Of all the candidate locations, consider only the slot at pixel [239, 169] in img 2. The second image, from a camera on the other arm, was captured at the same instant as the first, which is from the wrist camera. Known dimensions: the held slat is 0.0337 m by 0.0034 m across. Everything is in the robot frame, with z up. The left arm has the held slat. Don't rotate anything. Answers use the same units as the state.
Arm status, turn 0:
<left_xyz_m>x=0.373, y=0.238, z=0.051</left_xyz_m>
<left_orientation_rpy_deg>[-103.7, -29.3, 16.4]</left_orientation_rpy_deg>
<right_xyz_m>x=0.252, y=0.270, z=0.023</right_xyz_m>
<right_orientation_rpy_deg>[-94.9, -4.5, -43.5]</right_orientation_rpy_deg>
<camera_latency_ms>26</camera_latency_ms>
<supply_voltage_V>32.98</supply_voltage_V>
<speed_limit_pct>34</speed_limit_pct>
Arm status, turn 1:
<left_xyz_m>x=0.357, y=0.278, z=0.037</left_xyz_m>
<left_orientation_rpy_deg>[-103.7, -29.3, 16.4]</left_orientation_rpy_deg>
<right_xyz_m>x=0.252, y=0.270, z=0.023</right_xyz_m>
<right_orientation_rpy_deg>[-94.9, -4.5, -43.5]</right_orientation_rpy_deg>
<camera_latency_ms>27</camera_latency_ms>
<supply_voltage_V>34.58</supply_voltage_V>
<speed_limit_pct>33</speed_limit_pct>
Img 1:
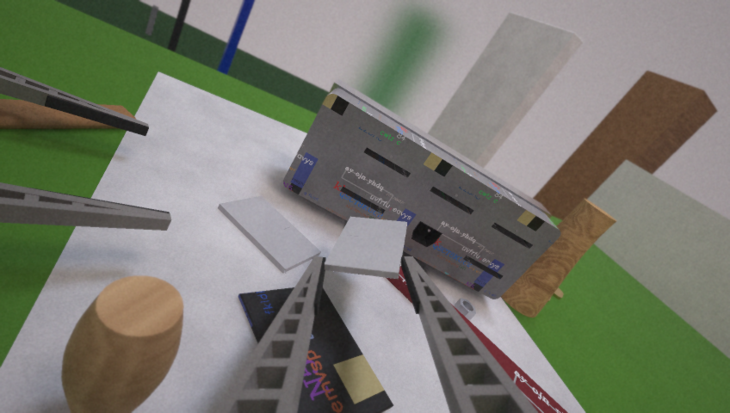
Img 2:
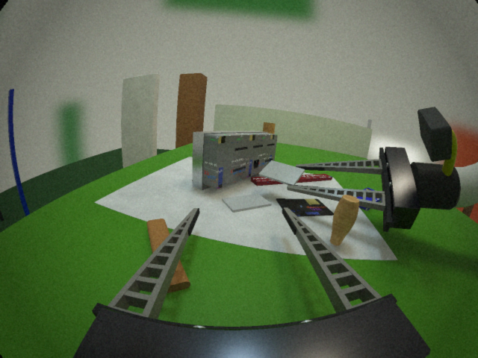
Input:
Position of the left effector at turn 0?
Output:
x=0.373, y=0.238, z=0.051
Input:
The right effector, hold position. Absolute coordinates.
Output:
x=0.252, y=0.270, z=0.023
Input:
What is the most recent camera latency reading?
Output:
27 ms
